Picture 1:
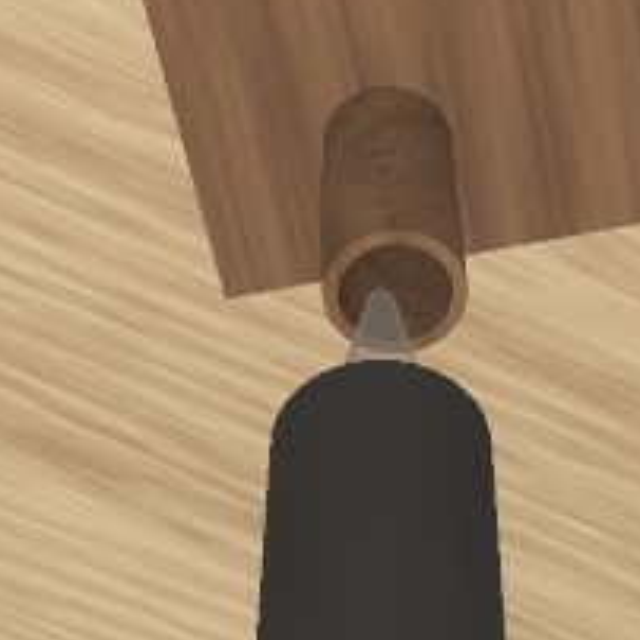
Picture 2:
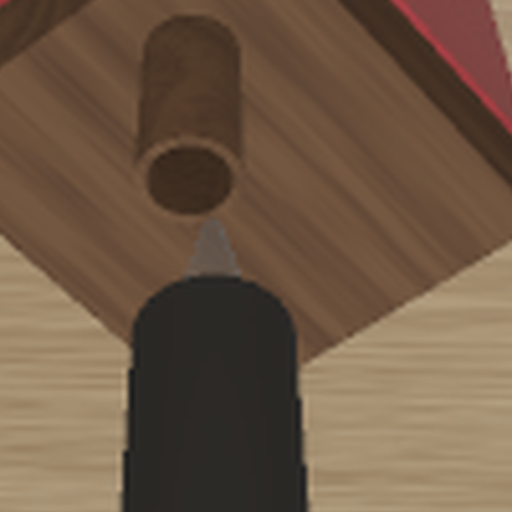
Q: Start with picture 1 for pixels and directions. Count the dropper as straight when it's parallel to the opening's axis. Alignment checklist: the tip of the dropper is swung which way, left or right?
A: right
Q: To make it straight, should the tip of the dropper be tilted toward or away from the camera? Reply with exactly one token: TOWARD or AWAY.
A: AWAY
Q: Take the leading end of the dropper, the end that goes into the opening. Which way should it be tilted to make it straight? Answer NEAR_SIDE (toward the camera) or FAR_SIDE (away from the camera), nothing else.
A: FAR_SIDE
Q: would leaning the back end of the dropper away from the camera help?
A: no
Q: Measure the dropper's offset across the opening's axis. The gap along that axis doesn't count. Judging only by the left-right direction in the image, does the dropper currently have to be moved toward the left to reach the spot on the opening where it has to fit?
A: No
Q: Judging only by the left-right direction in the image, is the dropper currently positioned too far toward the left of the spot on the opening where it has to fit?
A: Yes
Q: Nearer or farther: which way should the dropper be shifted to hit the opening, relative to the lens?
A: Farther
